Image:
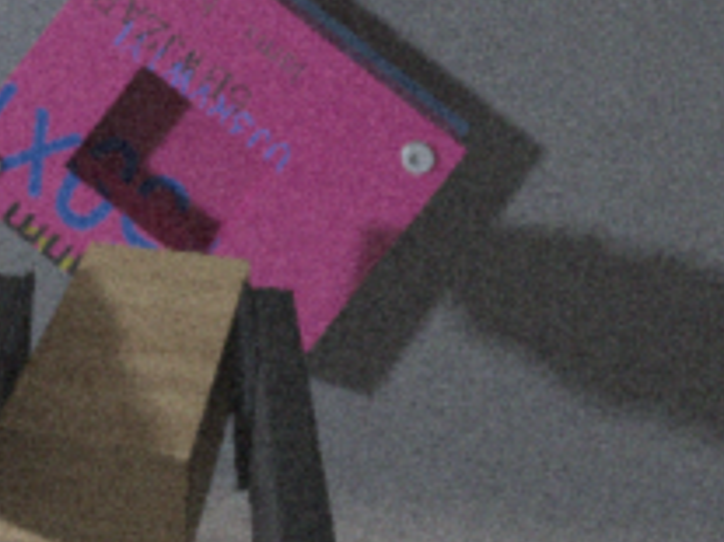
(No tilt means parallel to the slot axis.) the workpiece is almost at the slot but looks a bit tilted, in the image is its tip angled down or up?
its tip is angled up.
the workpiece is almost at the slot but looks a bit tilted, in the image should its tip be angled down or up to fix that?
its tip should be angled down.
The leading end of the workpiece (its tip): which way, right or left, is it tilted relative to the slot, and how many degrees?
Right, 6°
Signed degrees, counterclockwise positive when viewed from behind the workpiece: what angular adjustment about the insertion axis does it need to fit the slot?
-34
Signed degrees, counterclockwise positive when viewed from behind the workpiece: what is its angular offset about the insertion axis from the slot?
+34
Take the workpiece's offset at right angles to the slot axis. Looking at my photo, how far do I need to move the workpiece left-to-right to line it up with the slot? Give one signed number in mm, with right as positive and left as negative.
-5 mm
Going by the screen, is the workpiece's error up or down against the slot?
The error is down on the screen.
